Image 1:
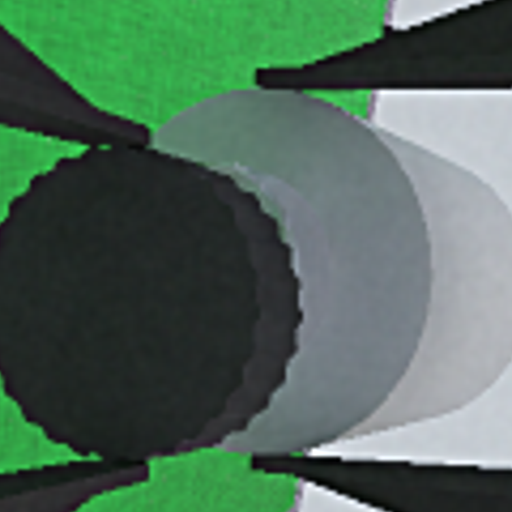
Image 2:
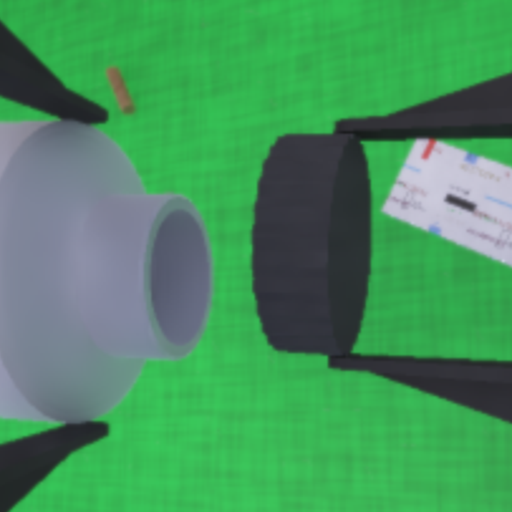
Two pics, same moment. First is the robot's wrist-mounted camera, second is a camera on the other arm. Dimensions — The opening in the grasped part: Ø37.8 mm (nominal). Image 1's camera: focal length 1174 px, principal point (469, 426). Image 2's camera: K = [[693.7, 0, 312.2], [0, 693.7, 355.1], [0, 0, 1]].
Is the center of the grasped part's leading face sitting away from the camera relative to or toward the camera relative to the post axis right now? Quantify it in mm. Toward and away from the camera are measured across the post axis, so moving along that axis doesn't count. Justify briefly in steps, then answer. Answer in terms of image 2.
Image 2: leading end at (286, 245), post at (182, 278)
Image 1: leading end at (166, 308), post at (195, 268)
Let g be the gap along the axis, d the offset away from image 2's camera, and s the offset downward in image 2
s ≈ -7.1 mm
In image 2 it looks 20.2 mm out along the axis: 0.9 g + 0.43 d + 0.01 s = 20.2
In image 1 it looks 3.7 mm out along the axis: 0.48 g + 0.88 d + 0.08 s = 3.7
Solving: g = 27.3 mm, d = -10.1 mm
Answer: Toward, 10.1 mm
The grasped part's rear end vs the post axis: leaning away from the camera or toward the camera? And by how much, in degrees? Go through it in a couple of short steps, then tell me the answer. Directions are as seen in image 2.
Leading end at (286, 245)
10 mm back along its center line: (336, 247)
If it were straight, that would be at (336, 246)
The difference has a component of 0.0 px away from the camera
At about 1.16 px/mm, that's 0.0 / 1.16 = 0.0 mm
Its rear end leans asin(0.0 / 10) = 0° that way
Answer: 0°
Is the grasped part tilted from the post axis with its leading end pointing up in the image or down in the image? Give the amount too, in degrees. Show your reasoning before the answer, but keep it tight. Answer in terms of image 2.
Leading end at (286, 245)
10 mm back along its center line: (336, 247)
If it were straight, that would be at (336, 246)
The difference has a component of 1.2 px down in the image
At about 5.22 px/mm, that's 1.2 / 5.22 = 0.2 mm
Its rear end leans asin(0.2 / 10) = 1° that way, so its leading end points up in the image
Answer: Up, 1°
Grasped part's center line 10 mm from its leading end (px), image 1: (128, 305)
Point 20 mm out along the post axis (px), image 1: (131, 261)
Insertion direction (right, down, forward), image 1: [0.26, -0.08, 0.96]
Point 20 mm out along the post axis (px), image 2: (268, 280)
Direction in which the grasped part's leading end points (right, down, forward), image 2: [-0.97, -0.07, 0.25]
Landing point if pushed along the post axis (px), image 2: (161, 244)
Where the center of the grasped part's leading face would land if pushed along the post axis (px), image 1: (250, 311)
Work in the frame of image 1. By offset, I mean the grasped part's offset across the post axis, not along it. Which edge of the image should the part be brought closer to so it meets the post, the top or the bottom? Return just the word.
top
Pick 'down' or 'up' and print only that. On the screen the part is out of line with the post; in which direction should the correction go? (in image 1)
up
